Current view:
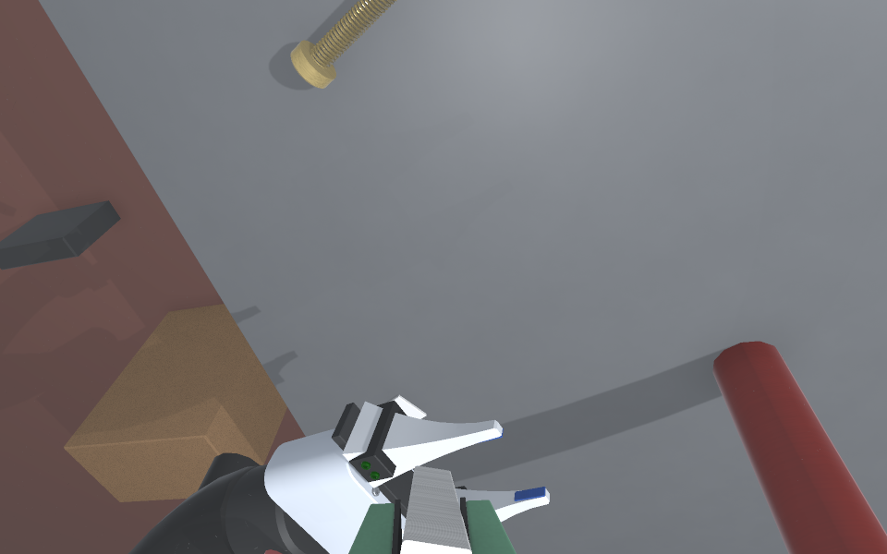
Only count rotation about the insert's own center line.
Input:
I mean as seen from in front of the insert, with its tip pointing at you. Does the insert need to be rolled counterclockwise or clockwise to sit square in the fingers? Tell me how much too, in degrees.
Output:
10° clockwise
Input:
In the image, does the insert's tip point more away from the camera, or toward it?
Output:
Away
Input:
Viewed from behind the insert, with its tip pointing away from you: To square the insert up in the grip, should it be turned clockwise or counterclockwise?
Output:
Counterclockwise
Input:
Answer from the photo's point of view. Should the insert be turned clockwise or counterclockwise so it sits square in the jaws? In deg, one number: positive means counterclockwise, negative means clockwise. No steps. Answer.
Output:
10
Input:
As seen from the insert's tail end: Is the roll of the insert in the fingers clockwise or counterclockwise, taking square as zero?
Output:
Clockwise
